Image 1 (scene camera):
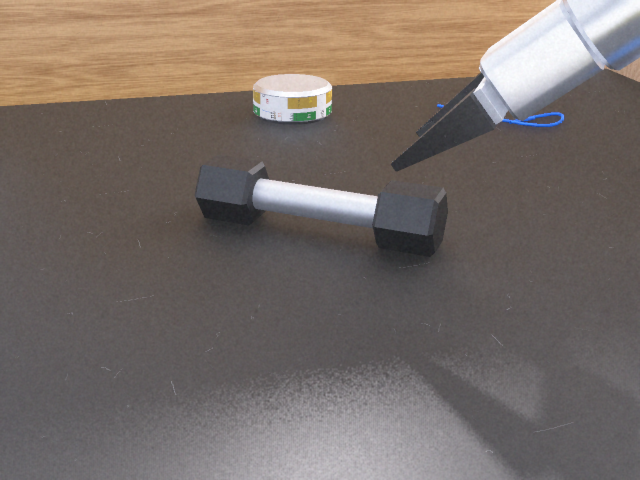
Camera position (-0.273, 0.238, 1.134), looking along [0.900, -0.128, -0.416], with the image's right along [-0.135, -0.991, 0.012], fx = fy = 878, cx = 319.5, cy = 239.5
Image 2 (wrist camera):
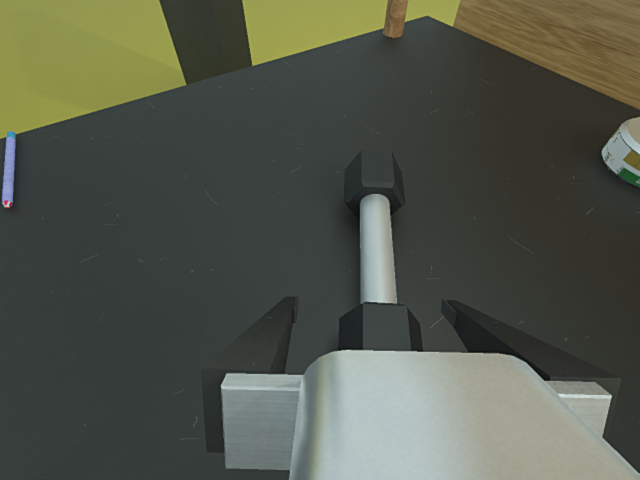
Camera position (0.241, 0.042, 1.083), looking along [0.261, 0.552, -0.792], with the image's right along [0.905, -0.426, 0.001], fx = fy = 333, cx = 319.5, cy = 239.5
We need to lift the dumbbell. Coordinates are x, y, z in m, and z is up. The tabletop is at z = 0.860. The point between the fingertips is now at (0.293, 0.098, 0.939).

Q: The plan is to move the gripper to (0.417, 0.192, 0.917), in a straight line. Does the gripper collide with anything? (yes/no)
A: no
